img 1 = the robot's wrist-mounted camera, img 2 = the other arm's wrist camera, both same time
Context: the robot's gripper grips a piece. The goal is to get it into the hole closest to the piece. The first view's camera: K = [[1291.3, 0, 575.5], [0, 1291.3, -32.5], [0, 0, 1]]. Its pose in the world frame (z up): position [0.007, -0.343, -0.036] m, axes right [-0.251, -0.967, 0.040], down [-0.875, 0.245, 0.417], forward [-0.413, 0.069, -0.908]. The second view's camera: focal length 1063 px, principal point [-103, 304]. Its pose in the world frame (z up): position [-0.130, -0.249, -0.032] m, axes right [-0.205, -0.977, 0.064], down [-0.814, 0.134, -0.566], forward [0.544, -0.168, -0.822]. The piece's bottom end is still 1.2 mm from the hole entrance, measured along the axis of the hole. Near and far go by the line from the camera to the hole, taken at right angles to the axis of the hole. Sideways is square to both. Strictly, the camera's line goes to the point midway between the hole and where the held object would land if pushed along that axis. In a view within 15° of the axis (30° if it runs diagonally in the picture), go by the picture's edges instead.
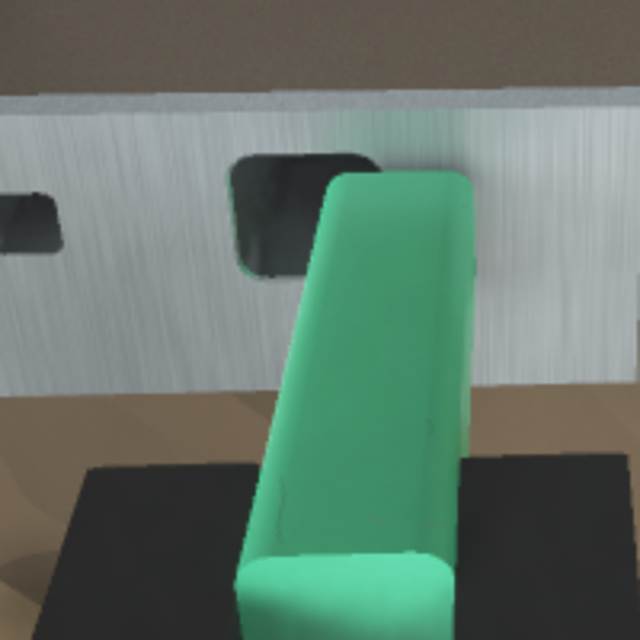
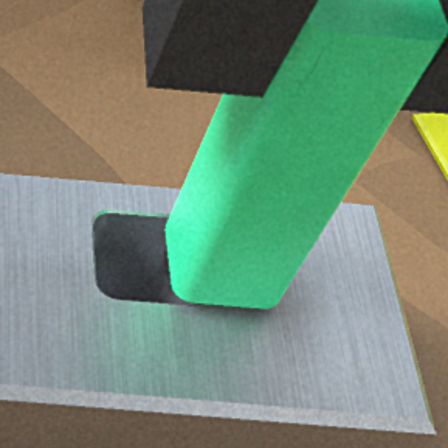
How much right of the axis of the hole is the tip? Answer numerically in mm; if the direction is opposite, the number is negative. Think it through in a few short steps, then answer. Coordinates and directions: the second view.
Tip at [221, 261], hole at [149, 256]
Gap along the axis ≈ 1.2 mm
Pushed straight in, it lands at [218, 267]
Its miss has a component of 67.3 px right
Scale that way ≈ 8.03 px/mm
Offset = 67.3 / 8.03 = 8.4 mm
Answer: 8.4
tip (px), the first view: [402, 232]
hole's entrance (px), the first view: [309, 219]
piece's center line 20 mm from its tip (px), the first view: [382, 383]
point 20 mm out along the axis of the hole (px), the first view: [272, 367]
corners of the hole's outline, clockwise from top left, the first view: [226, 157], [379, 155], [387, 277], [241, 280]
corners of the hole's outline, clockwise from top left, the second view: [92, 209], [197, 218], [209, 305], [98, 296]
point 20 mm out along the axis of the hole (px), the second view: [195, 148]
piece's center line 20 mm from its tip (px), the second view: [278, 152]
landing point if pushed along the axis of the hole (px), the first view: [403, 225]
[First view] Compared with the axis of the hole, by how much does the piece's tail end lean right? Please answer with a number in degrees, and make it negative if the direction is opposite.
0
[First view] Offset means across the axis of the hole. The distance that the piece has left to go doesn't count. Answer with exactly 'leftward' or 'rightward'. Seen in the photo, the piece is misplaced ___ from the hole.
rightward
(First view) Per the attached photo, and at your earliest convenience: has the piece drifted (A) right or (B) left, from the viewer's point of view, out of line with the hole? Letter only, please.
A
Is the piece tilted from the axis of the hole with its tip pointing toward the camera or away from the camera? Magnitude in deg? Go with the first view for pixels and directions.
0°
